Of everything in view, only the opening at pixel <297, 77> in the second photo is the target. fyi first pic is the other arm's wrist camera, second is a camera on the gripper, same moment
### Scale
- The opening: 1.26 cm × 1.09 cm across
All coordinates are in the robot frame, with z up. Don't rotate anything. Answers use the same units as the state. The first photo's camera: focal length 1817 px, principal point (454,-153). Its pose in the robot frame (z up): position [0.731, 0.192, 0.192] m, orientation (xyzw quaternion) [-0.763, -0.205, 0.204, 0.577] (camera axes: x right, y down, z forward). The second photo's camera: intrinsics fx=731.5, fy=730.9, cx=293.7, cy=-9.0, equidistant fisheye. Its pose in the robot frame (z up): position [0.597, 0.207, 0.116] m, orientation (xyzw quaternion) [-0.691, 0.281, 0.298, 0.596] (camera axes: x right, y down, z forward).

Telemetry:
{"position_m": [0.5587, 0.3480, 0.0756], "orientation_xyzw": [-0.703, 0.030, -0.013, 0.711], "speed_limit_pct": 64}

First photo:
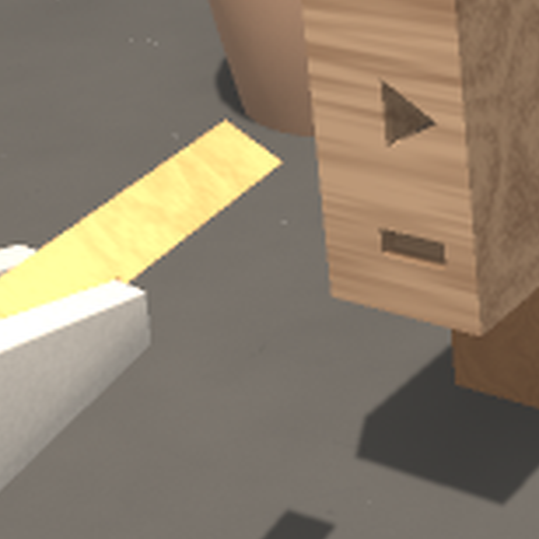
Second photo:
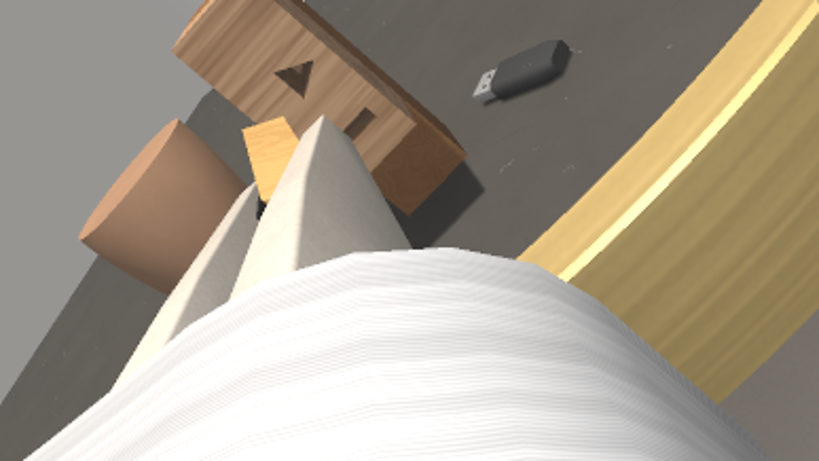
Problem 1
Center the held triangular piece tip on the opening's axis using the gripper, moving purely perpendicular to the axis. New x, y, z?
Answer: [0.5720, 0.3480, 0.0751]
